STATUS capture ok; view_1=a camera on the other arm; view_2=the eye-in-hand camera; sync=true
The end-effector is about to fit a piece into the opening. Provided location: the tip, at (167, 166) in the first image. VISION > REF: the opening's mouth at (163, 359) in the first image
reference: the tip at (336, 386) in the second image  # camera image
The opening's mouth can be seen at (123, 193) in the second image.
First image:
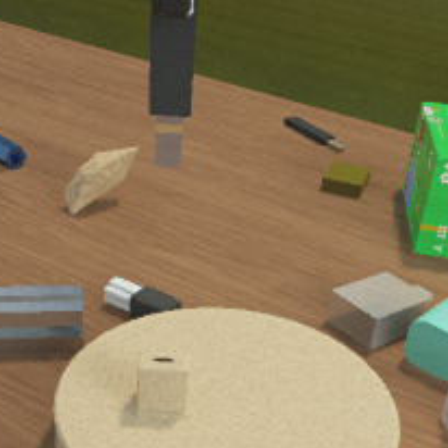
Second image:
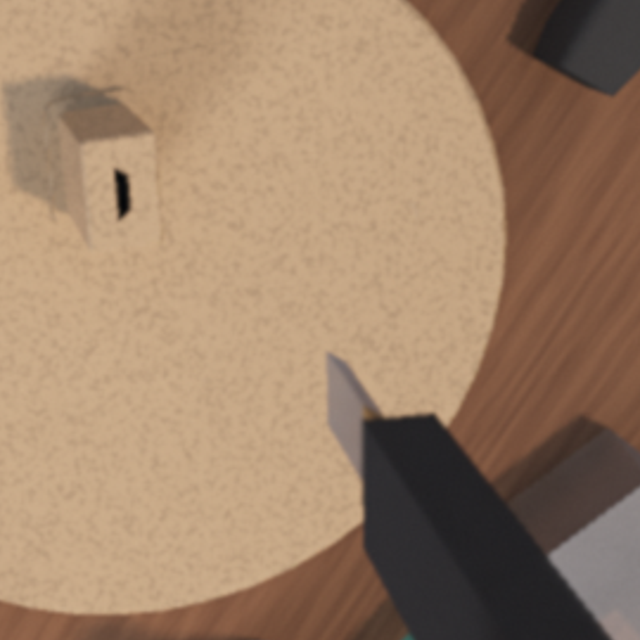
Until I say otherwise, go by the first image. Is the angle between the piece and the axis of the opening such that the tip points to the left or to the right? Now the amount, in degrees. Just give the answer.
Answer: 0°
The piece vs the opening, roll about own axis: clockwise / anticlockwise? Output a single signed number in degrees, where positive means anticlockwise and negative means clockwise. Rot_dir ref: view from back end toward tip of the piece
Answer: -1
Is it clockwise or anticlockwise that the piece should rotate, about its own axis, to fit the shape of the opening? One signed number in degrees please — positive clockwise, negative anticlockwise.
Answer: -1
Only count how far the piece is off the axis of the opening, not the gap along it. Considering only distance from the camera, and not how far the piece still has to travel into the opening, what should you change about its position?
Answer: Move it closer to the camera
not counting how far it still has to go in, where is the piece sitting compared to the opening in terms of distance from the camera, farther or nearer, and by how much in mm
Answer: farther, 4 mm
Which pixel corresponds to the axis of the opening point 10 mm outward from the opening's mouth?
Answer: (164, 334)
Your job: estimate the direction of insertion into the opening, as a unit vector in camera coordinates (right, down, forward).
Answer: [-0.08, 0.81, 0.58]
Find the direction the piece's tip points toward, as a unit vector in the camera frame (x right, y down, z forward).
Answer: [-0.08, 0.75, 0.65]
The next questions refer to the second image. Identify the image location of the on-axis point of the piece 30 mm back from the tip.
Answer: (471, 594)
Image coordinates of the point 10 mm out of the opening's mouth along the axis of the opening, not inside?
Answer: (140, 216)
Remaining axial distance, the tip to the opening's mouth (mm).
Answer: 64 mm
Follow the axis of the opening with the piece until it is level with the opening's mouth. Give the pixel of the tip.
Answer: (153, 180)
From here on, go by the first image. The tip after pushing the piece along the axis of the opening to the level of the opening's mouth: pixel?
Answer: (160, 352)
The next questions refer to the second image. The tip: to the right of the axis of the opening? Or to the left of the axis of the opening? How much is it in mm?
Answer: right, 4 mm
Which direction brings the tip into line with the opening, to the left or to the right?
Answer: left
